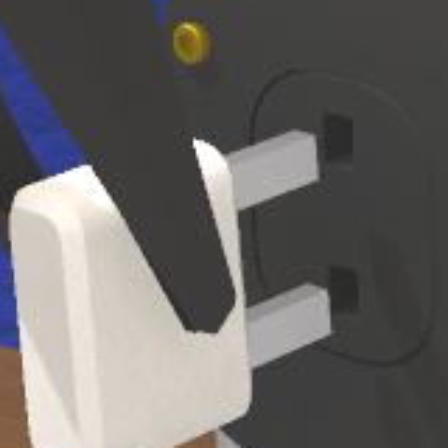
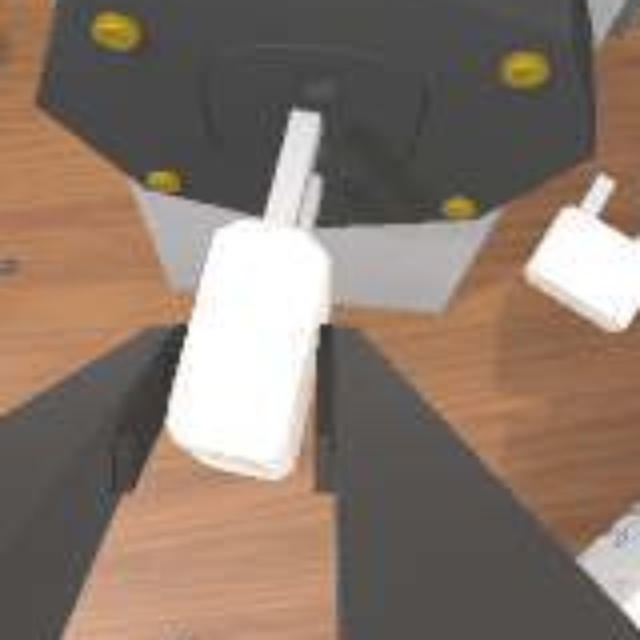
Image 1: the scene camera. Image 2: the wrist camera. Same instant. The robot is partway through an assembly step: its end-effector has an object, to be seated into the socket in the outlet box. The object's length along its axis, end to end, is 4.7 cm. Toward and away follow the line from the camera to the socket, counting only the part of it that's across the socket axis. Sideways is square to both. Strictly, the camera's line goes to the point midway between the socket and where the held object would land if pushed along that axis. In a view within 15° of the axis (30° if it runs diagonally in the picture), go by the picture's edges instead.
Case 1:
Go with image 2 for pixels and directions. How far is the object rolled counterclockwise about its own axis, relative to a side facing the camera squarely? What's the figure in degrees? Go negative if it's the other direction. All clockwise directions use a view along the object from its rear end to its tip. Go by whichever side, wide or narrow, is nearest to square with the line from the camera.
7

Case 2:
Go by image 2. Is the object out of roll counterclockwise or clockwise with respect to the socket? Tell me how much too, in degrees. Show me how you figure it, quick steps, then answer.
Across its tip, its midline runs from [296, 149] to [322, 154]
Matched to the socket, that would run from [296, 148] to [322, 154]
So it's rolled about 2° counterclockwise
Answer: Counterclockwise, 2°

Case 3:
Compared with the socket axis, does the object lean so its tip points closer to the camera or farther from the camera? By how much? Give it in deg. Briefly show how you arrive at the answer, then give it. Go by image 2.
If it were straight, the object would be seen about 65° from end-on
It's seen about 67° from end-on
Its rear end leans 67 - 65 = 2° farther from the camera, so its tip points closer to the camera
Answer: Closer, 2°

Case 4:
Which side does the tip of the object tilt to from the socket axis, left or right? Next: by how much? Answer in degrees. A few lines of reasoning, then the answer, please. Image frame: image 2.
Tip at [309, 151]
30 mm back along its center line: [261, 343]
If it were straight, that would be at [290, 346]
The difference has a component of 29.0 px left
At about 7.18 px/mm, that's 29.0 / 7.18 = 4.0 mm
Its rear end leans asin(4.0 / 30) = 8° that way, so its tip points right
Answer: Right, 8°
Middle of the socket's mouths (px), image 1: [340, 217]
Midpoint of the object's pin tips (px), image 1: [315, 230]
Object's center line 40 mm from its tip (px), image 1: [87, 323]
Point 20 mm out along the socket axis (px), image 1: [247, 261]
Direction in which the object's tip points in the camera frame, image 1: [0.74, -0.13, 0.66]
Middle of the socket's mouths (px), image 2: [313, 119]
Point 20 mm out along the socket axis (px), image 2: [301, 241]
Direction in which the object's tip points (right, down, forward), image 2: [0.22, -0.92, 0.33]
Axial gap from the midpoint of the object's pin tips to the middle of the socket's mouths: 5.4 mm
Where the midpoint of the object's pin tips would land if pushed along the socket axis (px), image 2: [312, 119]
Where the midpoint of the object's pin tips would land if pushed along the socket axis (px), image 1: [340, 219]
